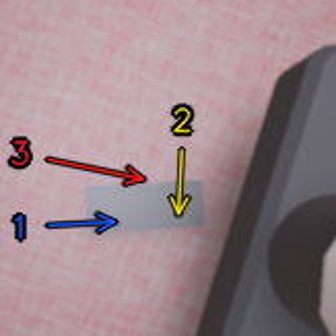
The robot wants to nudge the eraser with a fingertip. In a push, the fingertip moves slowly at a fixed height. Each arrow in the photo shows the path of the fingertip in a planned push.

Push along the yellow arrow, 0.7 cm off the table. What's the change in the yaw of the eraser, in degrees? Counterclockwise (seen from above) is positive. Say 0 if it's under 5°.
-38
